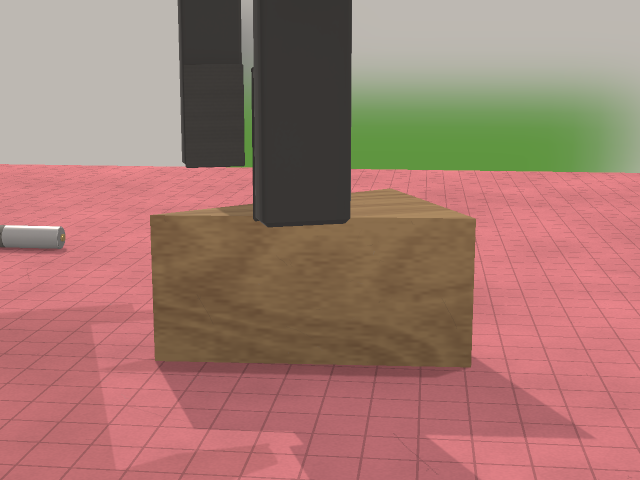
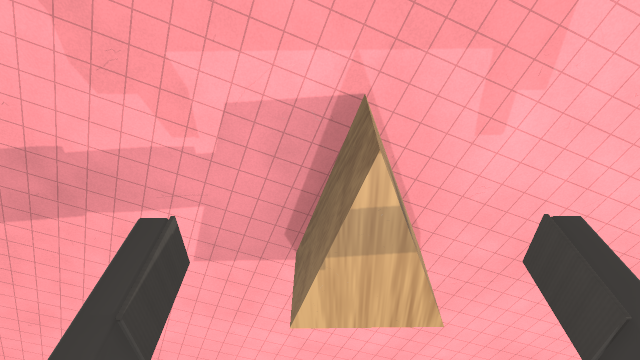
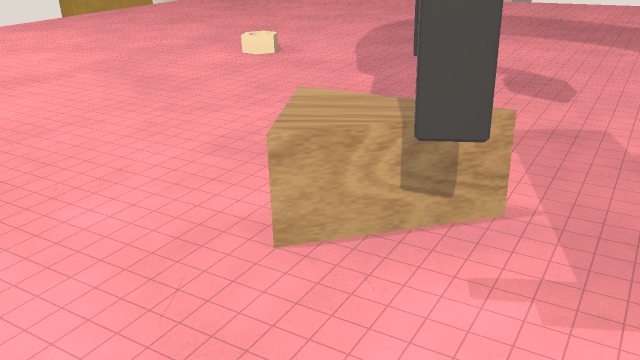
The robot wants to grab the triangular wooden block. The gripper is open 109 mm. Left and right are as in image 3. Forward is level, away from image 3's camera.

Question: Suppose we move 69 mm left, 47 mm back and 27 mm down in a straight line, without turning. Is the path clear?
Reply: No.
